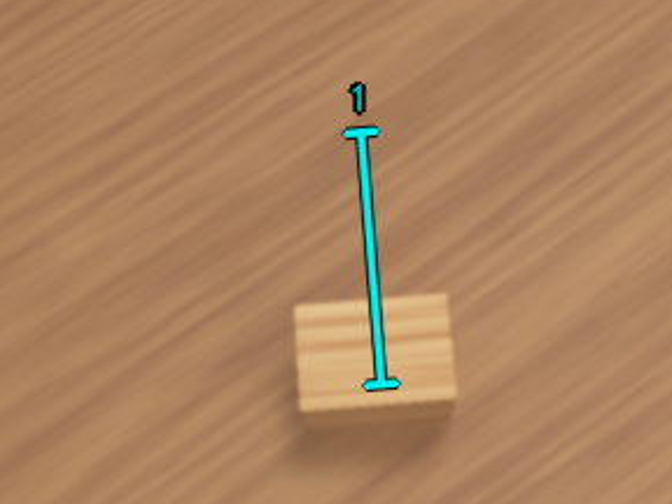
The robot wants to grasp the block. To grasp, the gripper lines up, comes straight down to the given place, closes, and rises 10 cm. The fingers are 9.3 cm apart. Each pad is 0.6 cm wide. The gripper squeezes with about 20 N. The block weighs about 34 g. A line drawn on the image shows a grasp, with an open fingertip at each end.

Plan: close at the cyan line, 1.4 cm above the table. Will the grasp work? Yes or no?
No
